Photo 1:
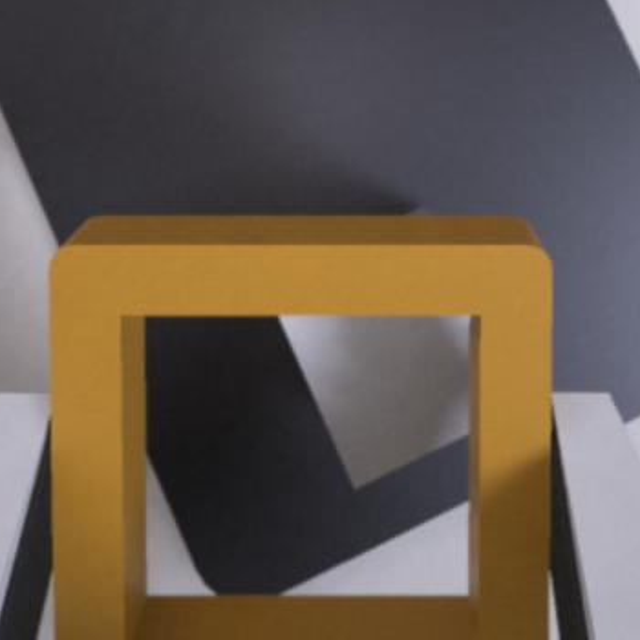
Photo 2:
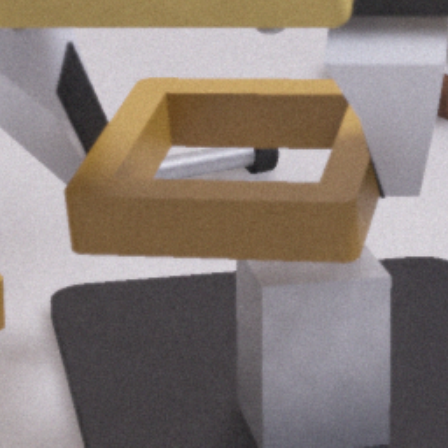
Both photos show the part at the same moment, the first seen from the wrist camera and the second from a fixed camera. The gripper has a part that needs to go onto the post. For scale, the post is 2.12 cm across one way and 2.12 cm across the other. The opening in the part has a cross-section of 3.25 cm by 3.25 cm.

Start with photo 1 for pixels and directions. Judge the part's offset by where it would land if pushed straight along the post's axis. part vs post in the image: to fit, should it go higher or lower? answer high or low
high

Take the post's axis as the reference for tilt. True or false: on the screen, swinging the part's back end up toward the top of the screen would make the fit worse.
False

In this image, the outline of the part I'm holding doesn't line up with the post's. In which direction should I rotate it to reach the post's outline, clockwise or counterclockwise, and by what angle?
Counterclockwise, 24°.

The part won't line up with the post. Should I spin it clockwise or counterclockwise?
Spin it 24° counterclockwise.

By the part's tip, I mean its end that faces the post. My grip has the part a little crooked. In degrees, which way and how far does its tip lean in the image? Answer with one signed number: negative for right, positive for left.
-2°

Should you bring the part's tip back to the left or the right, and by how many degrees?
The left, 2°

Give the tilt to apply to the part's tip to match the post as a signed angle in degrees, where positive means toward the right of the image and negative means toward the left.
-2°

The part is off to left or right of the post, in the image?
Left
